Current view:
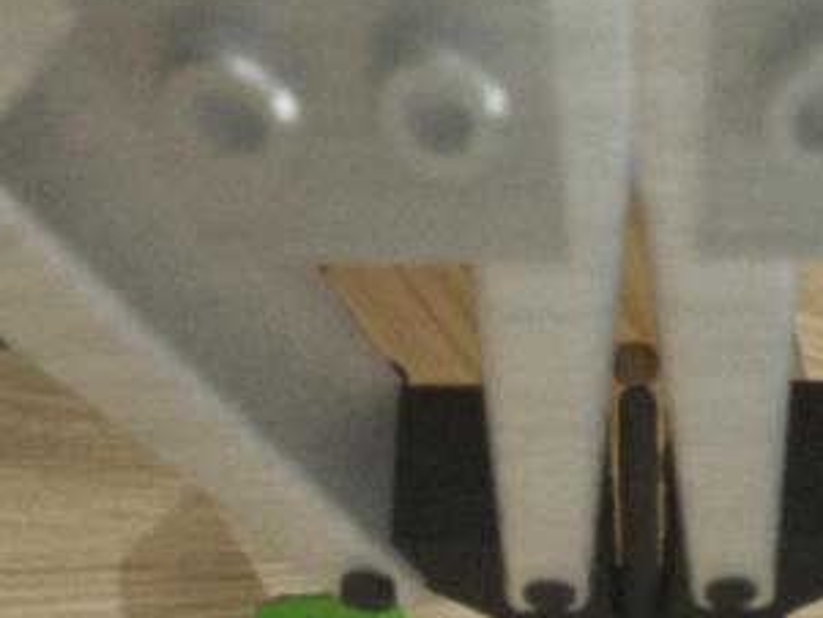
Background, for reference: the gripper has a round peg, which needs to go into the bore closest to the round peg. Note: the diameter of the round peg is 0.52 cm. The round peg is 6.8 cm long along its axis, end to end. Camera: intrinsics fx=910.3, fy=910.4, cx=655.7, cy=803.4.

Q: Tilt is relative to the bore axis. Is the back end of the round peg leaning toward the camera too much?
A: No
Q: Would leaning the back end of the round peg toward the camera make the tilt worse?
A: No
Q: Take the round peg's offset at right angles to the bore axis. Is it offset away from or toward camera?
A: Away
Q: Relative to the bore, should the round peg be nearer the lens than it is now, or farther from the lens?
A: Nearer
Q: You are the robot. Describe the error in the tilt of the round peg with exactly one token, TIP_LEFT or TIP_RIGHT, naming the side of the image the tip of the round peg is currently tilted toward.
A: TIP_RIGHT
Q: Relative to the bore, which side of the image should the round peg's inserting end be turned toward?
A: Left
